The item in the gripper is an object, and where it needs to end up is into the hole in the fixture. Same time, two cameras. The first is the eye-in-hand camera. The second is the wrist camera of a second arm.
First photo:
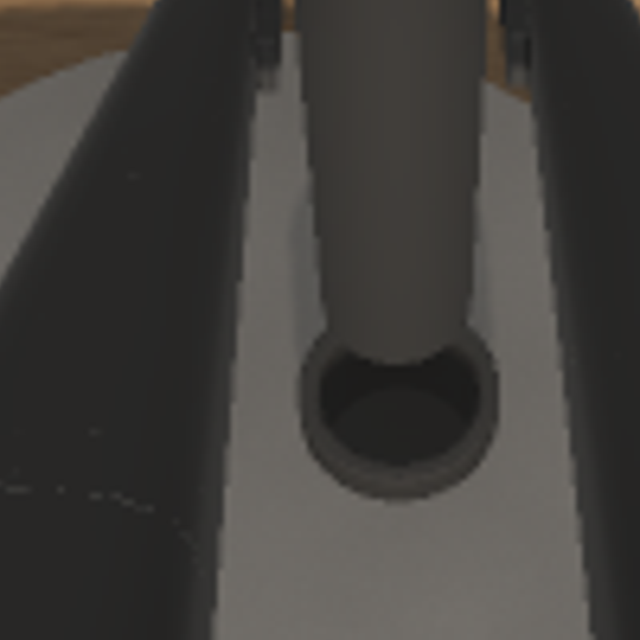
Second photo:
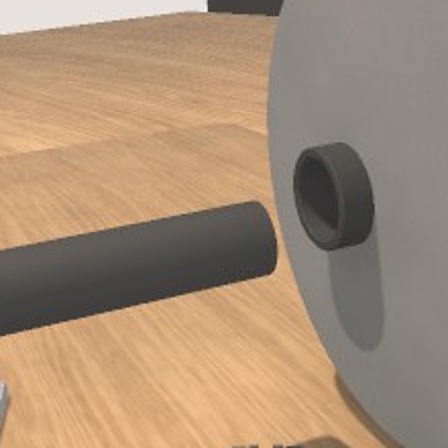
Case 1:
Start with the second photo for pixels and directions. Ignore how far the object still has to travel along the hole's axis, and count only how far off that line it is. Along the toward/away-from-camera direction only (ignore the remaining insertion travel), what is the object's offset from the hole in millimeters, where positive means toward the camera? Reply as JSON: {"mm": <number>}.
{"mm": -2}
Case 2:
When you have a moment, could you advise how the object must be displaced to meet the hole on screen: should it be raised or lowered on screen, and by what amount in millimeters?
Raised, 6 mm
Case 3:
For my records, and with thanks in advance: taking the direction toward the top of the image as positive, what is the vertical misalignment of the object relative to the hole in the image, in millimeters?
-6 mm
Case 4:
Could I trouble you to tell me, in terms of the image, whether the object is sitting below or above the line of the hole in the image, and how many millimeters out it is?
Below, 6 mm
